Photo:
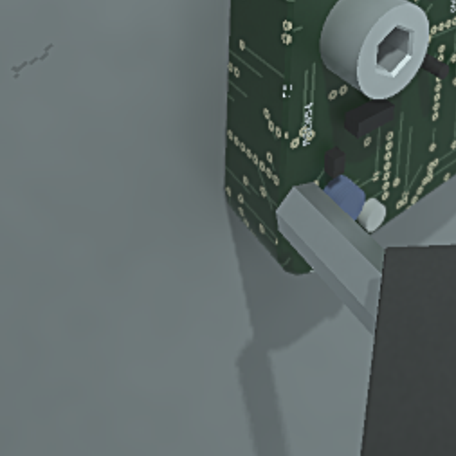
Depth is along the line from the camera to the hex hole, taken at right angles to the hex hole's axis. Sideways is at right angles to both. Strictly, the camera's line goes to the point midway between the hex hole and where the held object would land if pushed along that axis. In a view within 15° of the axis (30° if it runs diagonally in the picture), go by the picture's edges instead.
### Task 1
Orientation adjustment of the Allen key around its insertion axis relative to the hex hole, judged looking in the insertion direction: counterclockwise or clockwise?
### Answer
clockwise
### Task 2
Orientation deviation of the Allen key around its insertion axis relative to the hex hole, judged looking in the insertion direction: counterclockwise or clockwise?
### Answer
counterclockwise
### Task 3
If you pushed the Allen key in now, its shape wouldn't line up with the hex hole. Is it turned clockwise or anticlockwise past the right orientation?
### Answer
It's turned anticlockwise past it.
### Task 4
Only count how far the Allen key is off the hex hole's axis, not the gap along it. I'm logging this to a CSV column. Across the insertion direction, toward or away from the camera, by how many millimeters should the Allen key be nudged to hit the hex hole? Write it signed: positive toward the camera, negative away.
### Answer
-0.9
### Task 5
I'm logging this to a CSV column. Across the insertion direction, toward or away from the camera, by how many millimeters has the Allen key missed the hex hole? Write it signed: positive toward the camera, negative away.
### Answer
0.9
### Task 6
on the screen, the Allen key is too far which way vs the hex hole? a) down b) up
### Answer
a
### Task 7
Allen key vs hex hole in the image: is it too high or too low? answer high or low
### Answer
low
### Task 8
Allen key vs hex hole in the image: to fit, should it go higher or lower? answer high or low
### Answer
high
